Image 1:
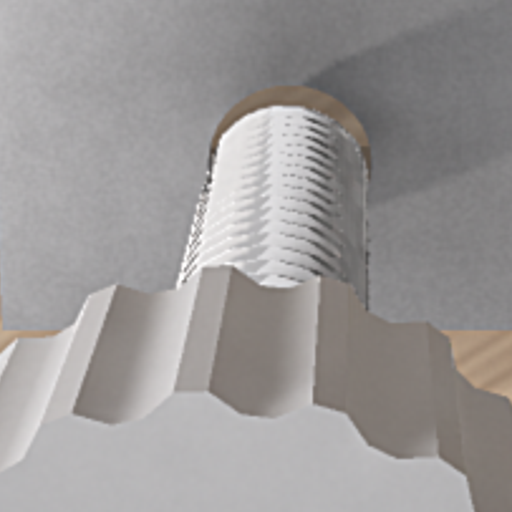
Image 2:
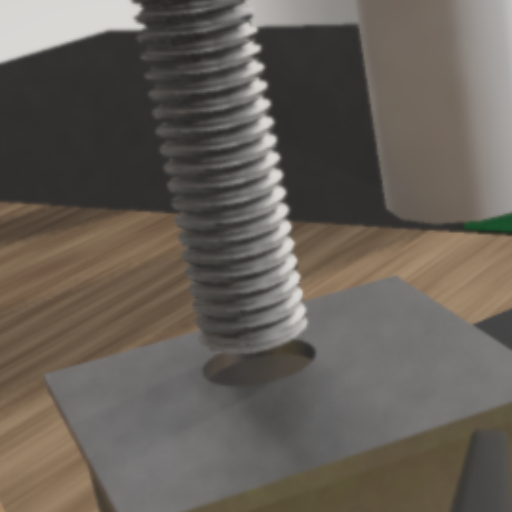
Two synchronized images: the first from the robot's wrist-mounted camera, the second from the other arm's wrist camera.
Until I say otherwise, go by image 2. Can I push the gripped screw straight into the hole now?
Yes. It's lined up and straight, so guide it straight in.

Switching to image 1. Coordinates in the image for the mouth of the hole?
[290, 163]

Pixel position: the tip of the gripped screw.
[287, 178]

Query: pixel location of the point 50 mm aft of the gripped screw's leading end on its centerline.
[263, 374]

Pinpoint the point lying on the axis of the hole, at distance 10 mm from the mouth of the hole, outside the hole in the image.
[286, 192]

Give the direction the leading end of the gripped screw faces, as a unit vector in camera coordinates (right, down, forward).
[0.01, -0.22, 0.98]

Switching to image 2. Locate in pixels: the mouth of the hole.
[259, 361]

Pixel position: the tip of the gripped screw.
[254, 332]

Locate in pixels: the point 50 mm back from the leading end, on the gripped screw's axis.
[202, 59]

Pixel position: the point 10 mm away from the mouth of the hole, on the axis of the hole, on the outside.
[249, 310]

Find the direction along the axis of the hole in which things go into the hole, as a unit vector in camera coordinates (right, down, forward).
[0.12, 0.93, 0.35]

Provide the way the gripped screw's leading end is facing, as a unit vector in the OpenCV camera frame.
[0.12, 0.93, 0.35]

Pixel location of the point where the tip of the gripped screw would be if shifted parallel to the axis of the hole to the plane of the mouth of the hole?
[259, 361]

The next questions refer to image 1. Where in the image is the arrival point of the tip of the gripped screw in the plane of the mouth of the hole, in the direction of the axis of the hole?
[289, 162]
